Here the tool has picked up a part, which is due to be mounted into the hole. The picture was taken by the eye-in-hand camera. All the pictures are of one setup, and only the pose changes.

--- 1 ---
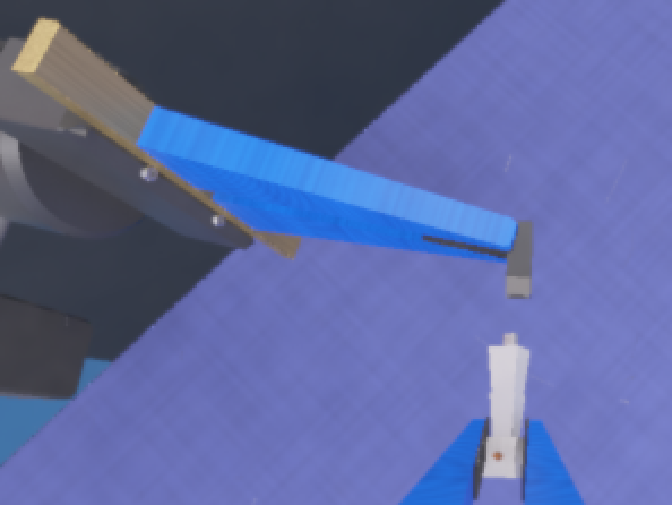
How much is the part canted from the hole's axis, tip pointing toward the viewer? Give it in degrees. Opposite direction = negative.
0.0

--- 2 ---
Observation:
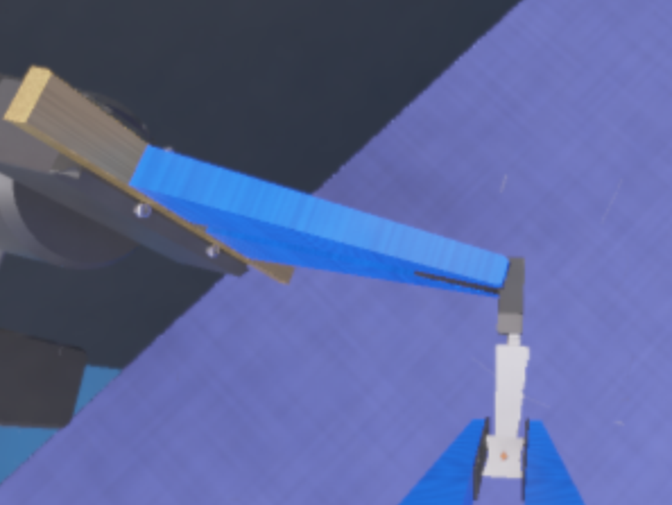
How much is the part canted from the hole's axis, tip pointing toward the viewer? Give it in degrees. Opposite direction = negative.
-0.1

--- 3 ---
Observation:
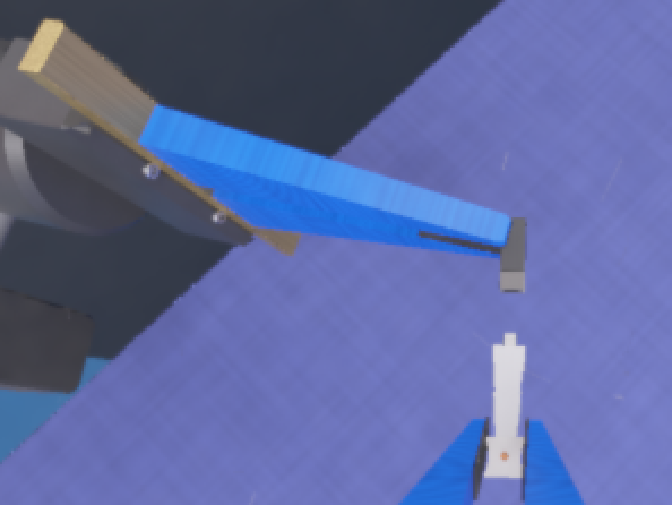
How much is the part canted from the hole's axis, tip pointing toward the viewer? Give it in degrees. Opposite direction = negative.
0.0

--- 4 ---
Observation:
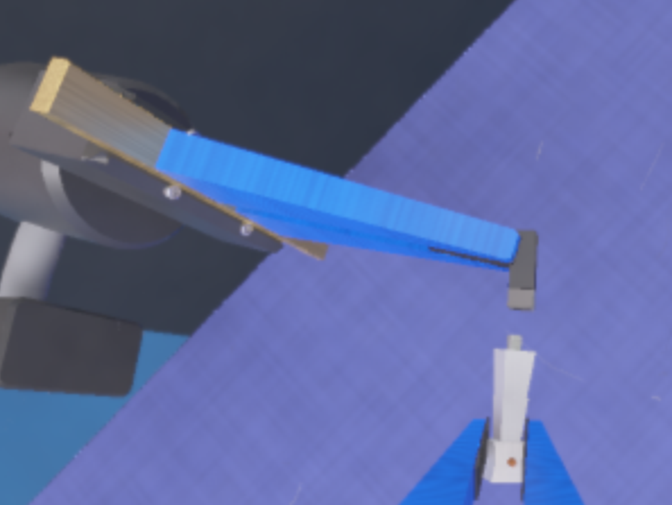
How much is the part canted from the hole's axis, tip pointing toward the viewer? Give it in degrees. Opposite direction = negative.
5.8

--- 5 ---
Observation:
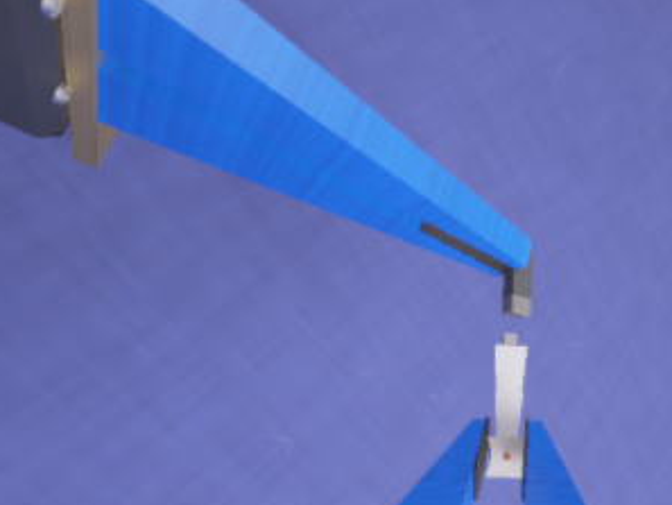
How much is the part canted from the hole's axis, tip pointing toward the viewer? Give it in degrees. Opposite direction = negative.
-2.1

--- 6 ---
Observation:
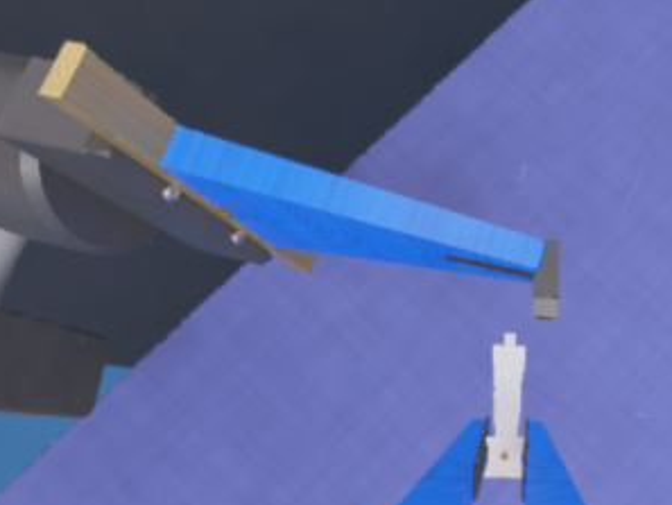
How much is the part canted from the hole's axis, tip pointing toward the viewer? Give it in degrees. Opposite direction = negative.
0.0

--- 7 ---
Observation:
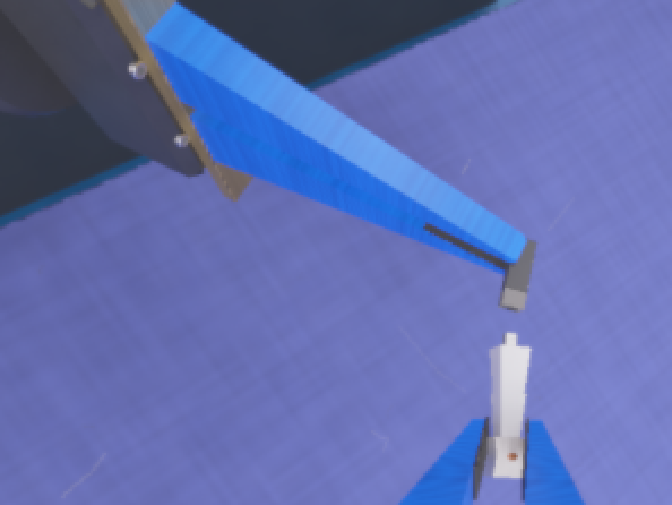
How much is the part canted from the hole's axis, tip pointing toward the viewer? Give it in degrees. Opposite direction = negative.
2.1
